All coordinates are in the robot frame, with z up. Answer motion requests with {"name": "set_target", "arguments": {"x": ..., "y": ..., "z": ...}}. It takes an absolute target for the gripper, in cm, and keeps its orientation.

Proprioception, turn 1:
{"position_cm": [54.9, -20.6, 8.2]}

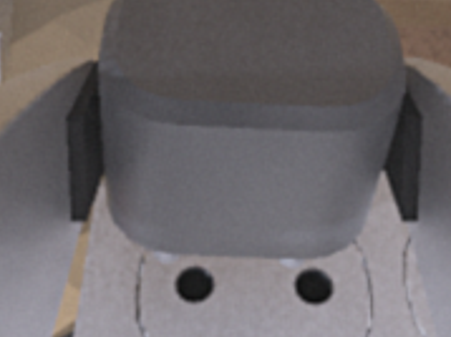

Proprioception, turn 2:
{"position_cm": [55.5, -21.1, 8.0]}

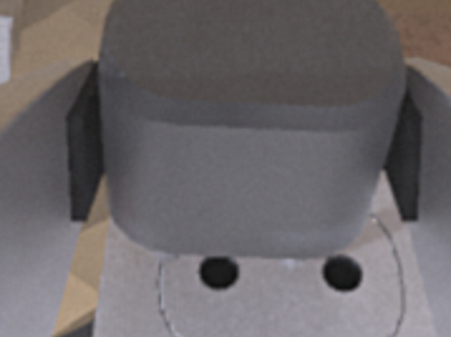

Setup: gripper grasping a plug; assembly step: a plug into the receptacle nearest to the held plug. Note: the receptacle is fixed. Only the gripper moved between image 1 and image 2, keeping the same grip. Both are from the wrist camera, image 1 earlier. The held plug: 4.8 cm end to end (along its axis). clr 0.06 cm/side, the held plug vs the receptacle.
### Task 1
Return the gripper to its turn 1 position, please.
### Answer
{"name": "set_target", "arguments": {"x": 54.9, "y": -20.6, "z": 8.2}}
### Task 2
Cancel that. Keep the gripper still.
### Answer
{"name": "set_target", "arguments": {"x": 55.5, "y": -21.1, "z": 8.0}}
